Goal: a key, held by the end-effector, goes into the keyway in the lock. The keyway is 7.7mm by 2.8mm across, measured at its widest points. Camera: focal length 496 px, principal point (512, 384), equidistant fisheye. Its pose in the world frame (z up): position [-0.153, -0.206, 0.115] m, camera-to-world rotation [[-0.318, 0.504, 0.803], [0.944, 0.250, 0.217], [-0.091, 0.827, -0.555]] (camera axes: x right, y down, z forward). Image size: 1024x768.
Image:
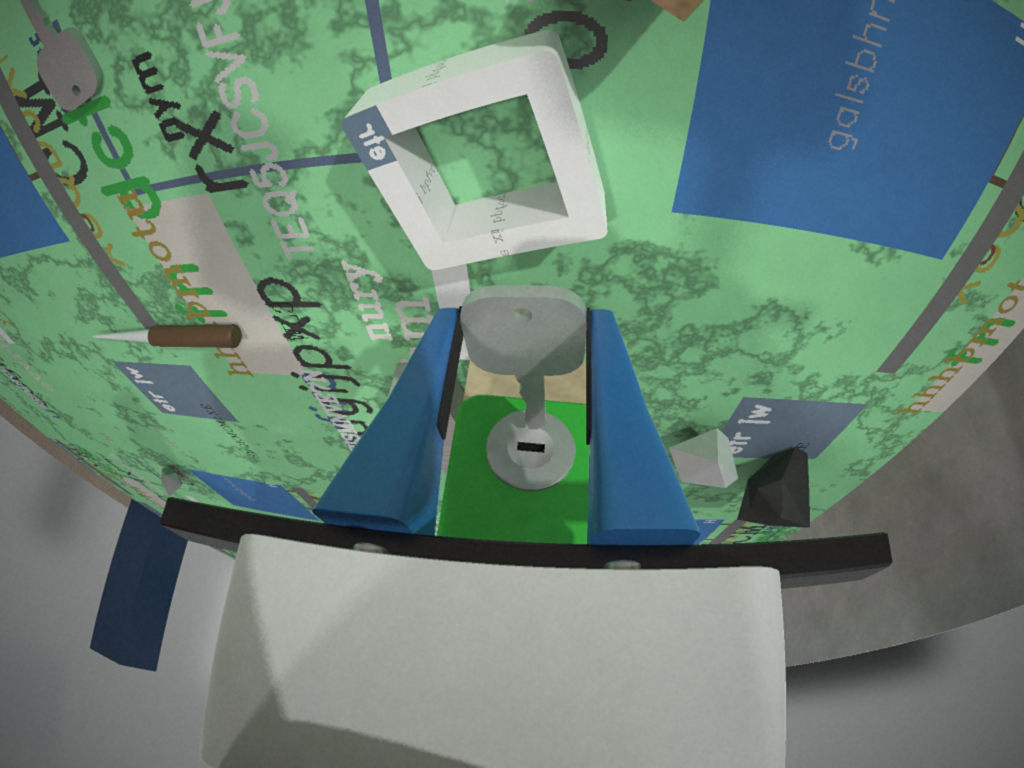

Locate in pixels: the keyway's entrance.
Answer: (531, 447)

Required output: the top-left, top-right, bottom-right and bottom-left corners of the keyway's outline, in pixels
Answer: (517, 441), (545, 444), (544, 453), (516, 450)

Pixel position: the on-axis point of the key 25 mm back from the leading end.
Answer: (528, 372)

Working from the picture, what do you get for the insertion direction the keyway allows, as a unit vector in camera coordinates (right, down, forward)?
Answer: [-0.03, 0.56, 0.83]

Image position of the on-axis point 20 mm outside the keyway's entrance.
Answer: (535, 410)

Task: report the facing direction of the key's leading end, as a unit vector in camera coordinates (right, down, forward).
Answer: [0.08, 0.57, 0.82]

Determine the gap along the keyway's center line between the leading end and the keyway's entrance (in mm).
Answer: 5.7

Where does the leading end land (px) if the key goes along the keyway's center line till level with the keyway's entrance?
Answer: (531, 435)

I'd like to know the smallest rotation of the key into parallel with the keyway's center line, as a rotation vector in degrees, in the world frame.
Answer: [0, 0, -6]

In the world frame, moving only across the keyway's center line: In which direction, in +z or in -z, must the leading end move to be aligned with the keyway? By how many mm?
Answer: 3.6 mm +z

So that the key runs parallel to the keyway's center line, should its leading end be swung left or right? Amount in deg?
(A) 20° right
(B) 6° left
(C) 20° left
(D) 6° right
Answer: B

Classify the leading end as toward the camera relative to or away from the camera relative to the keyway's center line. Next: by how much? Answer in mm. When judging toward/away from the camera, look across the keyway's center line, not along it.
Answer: 3.6 mm away

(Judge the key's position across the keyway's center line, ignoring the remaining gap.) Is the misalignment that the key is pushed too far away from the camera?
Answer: Yes

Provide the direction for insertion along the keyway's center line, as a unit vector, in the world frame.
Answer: [0.96, 0.29, 0.00]

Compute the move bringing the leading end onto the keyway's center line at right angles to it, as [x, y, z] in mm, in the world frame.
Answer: [0.0, 0.1, 3.6]

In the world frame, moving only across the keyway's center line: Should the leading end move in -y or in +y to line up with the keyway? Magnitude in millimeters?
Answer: 0.1 mm +y
